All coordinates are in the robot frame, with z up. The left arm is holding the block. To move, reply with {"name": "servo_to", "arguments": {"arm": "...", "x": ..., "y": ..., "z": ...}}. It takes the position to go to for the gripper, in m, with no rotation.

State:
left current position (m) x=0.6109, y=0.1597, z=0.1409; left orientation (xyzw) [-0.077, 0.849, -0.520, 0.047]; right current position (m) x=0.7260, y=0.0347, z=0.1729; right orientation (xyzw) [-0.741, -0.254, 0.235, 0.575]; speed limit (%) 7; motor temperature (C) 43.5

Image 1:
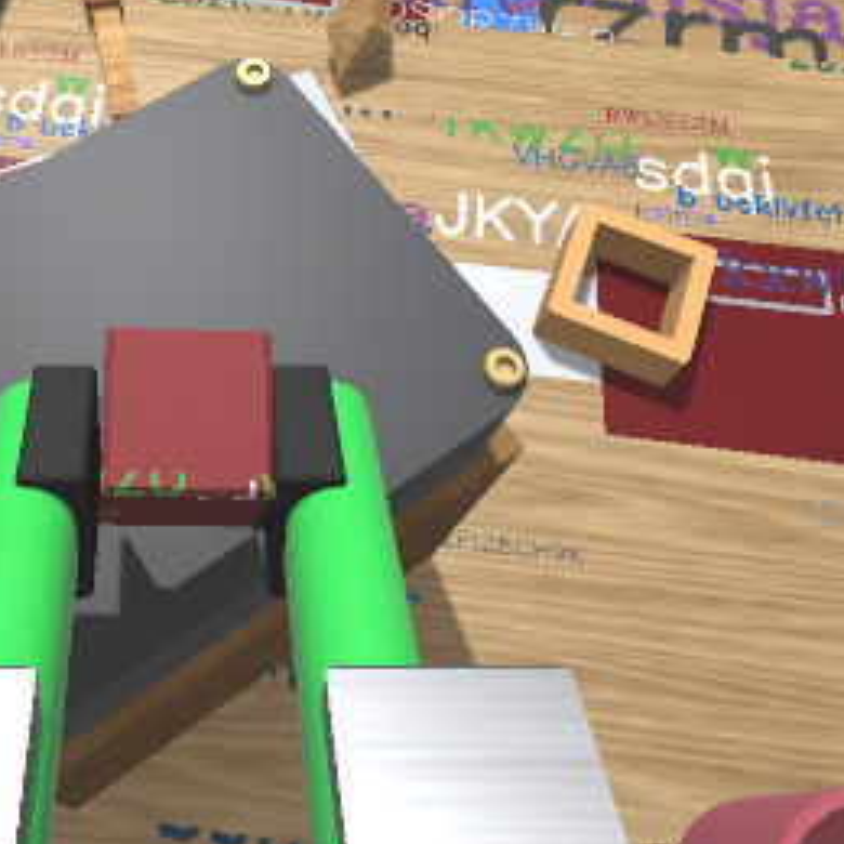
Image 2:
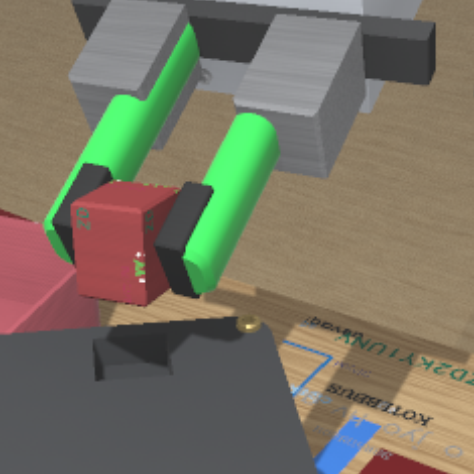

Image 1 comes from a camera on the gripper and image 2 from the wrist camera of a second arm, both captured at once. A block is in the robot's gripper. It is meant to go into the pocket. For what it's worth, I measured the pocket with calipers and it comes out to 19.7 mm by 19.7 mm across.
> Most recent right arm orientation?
[-0.741, -0.254, 0.235, 0.575]
